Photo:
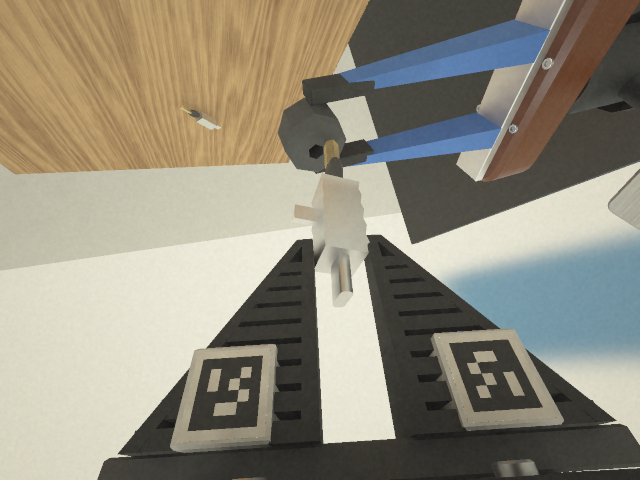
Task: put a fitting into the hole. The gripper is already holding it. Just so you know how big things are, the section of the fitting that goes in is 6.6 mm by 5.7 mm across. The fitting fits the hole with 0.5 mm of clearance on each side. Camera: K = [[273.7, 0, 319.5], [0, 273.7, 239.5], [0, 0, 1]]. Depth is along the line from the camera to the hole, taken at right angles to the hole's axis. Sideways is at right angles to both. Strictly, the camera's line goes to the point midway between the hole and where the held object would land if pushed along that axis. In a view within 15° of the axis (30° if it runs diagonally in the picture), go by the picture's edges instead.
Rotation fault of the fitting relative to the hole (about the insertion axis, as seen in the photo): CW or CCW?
CW
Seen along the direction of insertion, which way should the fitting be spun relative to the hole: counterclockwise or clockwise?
It should be spun counterclockwise.
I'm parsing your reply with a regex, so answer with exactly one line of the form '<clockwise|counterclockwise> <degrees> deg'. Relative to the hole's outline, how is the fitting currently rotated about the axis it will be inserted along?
clockwise 18.2 deg
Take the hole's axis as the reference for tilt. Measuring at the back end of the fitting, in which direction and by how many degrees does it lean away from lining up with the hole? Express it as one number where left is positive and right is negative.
+14.5°
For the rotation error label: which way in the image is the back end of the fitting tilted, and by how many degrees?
Left, 14.5°
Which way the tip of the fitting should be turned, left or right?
It should be turned to the left.
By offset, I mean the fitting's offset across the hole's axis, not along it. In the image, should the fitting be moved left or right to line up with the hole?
Left
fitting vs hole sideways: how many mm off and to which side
7.3 mm, right
